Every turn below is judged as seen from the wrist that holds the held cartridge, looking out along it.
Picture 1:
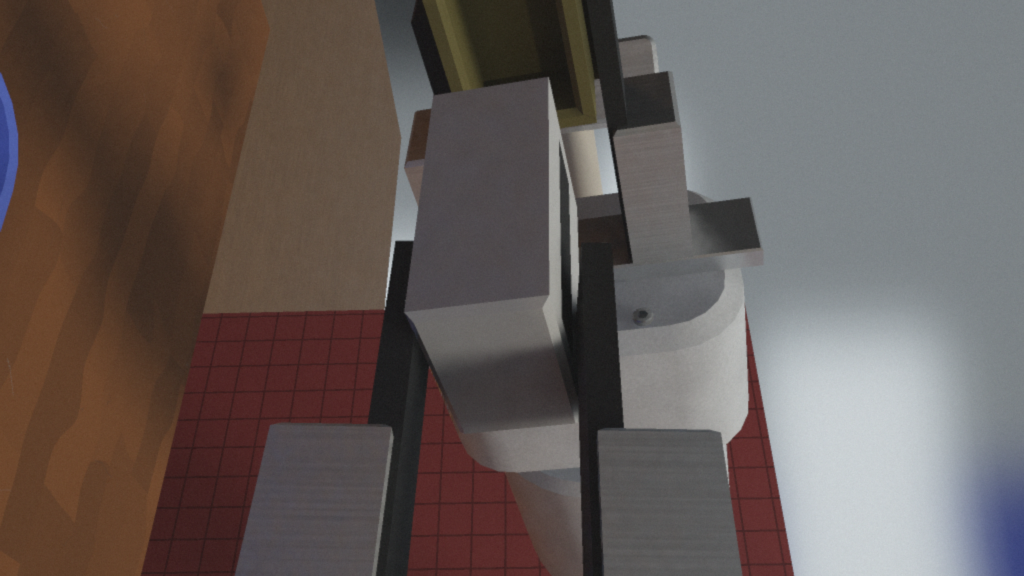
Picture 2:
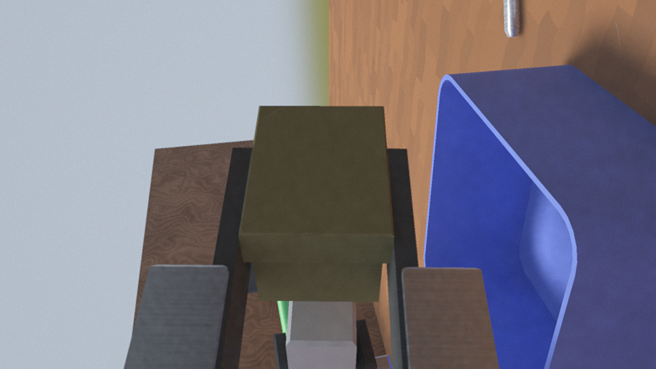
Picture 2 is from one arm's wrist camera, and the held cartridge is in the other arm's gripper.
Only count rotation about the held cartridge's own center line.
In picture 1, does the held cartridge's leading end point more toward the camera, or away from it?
away

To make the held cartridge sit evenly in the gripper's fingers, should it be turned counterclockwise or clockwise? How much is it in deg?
clockwise, 12 degrees
